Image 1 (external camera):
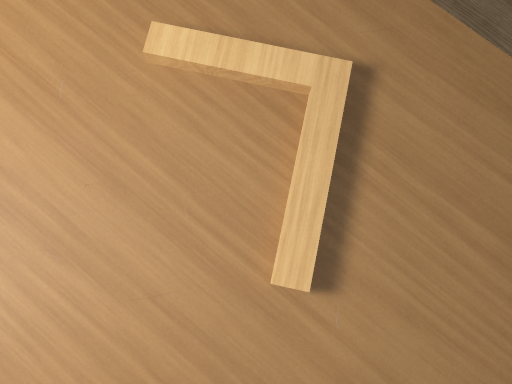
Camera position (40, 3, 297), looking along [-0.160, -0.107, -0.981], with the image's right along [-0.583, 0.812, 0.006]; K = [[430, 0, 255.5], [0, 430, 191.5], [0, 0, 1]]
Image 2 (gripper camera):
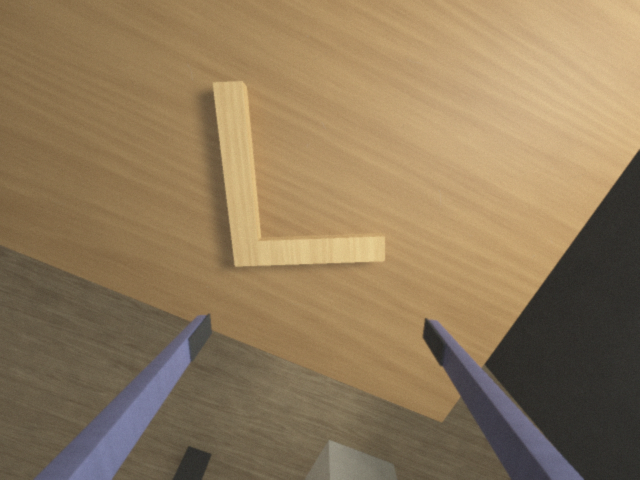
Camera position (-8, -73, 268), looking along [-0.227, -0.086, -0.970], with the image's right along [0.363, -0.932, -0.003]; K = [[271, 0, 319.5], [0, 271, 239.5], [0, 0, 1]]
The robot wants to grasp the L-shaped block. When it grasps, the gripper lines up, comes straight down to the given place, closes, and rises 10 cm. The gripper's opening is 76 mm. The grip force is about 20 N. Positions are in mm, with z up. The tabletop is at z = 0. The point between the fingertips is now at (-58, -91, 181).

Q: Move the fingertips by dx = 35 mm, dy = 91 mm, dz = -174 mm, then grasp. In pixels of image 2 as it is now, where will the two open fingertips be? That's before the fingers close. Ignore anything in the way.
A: (200, 157) and (282, 159)

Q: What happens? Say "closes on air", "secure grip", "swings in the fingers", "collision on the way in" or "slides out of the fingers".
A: secure grip

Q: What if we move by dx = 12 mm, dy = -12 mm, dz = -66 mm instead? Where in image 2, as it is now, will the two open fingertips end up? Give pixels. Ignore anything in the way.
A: (280, 251) and (409, 254)

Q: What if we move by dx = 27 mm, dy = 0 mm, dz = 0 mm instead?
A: (233, 255) and (459, 260)

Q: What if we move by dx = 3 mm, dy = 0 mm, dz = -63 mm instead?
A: (255, 260) and (385, 263)
